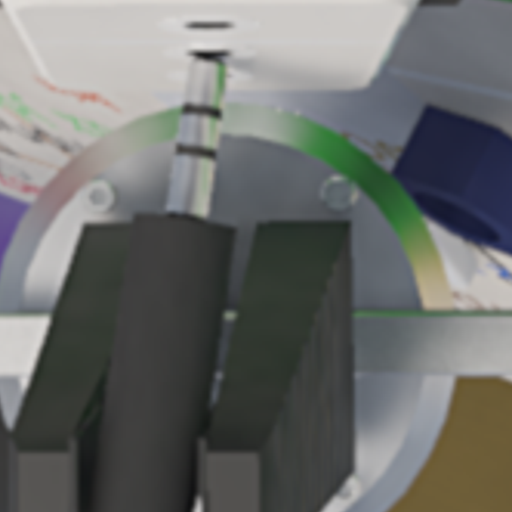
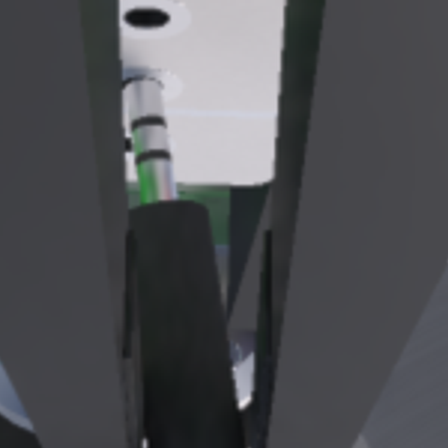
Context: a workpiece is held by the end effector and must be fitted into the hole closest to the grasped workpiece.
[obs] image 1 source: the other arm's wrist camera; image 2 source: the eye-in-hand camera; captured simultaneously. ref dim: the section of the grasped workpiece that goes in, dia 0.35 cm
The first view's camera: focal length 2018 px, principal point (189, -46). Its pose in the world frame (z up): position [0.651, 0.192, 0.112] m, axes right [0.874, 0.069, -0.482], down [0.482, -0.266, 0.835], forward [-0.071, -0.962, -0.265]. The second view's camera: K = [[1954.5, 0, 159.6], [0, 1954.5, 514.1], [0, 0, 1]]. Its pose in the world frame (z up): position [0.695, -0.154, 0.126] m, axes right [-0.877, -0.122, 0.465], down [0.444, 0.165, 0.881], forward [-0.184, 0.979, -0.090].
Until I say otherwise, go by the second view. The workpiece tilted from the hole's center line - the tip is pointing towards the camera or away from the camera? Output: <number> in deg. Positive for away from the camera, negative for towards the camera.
1
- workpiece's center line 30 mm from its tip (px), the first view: (156, 411)
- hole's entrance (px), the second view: (141, 85)
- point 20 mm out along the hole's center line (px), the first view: (211, 288)

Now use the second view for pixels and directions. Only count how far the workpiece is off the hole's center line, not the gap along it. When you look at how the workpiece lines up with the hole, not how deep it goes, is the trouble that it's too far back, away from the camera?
No

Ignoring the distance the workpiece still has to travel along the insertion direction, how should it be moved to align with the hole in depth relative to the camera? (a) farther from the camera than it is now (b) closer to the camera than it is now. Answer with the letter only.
a
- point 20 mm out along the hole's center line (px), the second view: (137, 282)
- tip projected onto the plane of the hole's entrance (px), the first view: (209, 54)
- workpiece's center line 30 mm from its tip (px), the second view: (186, 380)
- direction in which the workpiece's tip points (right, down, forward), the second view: [-0.14, -0.96, 0.24]
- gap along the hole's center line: 0.3 mm
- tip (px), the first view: (209, 58)
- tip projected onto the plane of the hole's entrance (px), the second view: (141, 80)
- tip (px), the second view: (141, 83)
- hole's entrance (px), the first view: (209, 52)

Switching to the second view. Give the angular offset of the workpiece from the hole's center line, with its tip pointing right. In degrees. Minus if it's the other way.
-9
